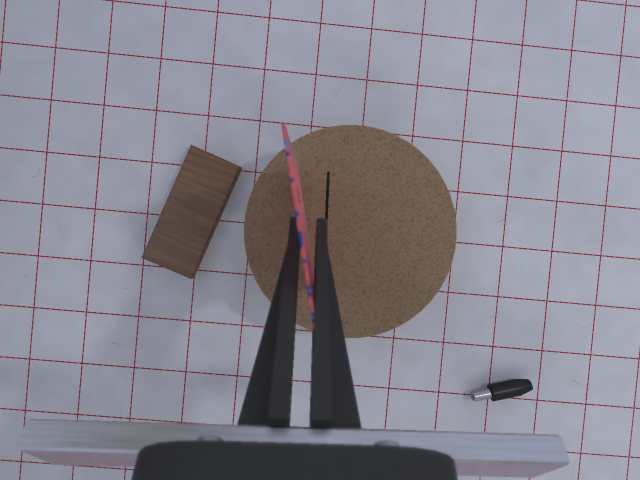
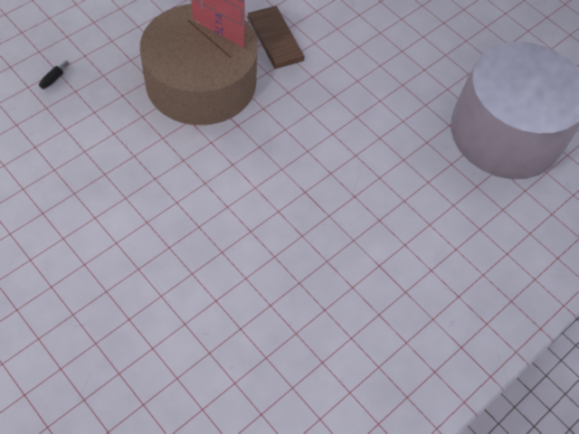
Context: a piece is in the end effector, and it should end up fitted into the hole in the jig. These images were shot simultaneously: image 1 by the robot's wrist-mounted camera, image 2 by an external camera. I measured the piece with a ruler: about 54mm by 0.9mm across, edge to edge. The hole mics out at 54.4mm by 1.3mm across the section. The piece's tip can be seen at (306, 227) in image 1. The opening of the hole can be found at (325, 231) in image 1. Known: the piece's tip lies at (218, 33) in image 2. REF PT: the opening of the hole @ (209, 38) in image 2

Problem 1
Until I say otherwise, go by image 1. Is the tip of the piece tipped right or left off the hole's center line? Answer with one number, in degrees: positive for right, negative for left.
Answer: 1

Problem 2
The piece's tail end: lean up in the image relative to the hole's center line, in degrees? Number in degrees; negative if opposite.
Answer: -2

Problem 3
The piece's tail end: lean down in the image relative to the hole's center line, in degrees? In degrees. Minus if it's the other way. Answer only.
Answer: 2

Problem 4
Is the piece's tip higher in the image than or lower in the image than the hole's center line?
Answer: Higher

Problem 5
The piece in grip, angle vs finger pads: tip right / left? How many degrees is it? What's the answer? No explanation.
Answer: Right, 1°

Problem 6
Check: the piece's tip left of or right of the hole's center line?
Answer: Left

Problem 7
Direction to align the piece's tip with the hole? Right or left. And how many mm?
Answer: Right, 8.9 mm

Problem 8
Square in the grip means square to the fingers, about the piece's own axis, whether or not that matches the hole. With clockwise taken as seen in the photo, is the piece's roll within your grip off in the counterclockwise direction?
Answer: Yes

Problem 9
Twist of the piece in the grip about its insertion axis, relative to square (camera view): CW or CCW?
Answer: CCW

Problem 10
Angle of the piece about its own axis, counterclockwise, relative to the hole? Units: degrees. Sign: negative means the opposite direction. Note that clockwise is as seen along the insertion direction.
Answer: 11

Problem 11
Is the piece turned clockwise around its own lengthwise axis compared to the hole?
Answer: No
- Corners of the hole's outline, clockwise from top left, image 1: (326, 173), (329, 173), (324, 288), (321, 288)
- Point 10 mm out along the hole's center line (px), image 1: (326, 231)
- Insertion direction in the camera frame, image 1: [-0.03, -0.02, 1.00]
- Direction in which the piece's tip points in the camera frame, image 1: [-0.02, -0.05, 1.00]
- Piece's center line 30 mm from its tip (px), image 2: (217, 6)
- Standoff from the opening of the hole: 1.0 mm
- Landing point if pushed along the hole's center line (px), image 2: (218, 34)
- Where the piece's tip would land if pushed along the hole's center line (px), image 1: (306, 227)
